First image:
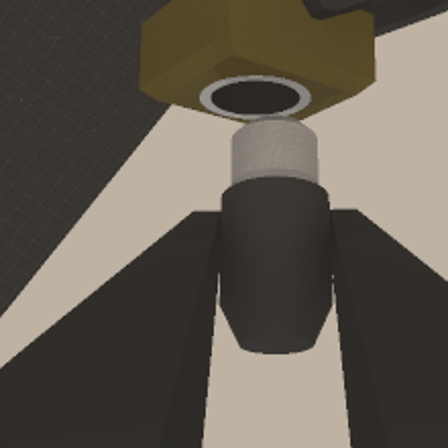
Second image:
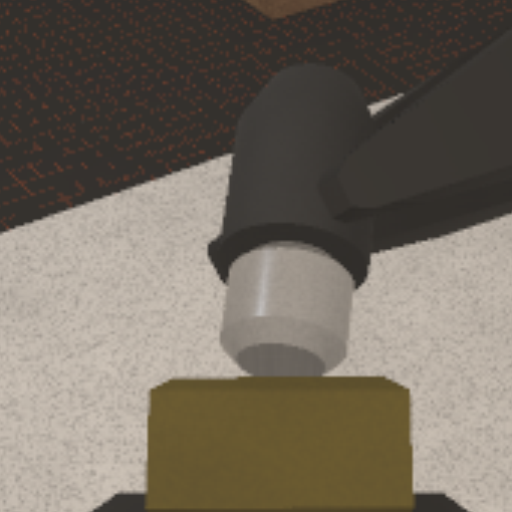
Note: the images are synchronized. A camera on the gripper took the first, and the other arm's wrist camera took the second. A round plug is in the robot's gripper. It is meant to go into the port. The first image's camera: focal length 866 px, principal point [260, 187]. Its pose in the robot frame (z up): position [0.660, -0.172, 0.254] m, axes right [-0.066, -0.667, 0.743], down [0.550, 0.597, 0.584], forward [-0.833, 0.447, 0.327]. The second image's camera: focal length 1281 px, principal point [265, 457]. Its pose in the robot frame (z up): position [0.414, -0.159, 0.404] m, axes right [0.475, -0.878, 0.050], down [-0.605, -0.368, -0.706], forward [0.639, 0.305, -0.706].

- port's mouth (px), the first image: [255, 98]
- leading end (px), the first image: [274, 129]
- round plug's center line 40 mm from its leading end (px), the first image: [276, 343]
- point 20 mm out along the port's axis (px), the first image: [255, 203]
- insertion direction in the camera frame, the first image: [0.00, -0.96, 0.29]
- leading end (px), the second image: [280, 364]
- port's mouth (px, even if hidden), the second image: [275, 416]
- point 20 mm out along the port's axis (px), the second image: [275, 269]
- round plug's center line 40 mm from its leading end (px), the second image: [313, 96]
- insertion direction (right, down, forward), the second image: [0.00, 0.96, -0.29]
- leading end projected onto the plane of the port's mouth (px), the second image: [280, 406]
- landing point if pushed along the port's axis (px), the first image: [274, 102]
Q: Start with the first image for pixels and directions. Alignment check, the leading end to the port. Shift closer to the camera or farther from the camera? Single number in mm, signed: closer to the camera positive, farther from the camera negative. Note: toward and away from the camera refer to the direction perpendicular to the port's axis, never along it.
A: +1.8
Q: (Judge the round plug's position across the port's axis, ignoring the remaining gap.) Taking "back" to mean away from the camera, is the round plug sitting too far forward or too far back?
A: too far back
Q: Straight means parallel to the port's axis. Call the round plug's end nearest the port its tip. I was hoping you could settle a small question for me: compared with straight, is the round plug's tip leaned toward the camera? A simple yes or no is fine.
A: No
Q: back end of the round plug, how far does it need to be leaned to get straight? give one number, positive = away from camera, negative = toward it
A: +8°
